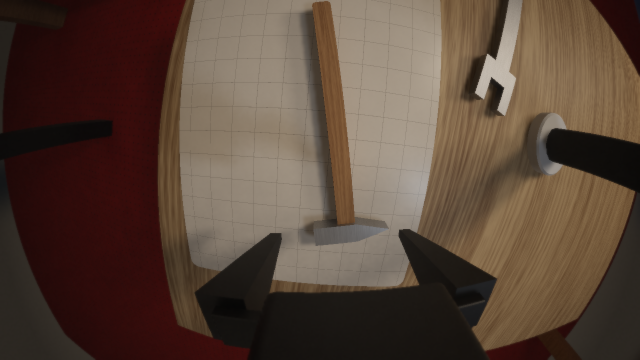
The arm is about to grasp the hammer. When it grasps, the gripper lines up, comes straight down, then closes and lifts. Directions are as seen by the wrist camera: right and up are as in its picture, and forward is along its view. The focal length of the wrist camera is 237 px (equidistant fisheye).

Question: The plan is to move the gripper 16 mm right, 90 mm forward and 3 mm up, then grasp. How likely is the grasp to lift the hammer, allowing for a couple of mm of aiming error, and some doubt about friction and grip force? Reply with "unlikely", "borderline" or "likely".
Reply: borderline

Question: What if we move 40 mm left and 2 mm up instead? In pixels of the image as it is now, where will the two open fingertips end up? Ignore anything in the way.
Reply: (226, 231) and (341, 231)

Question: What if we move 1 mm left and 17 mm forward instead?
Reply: (284, 230) and (390, 227)
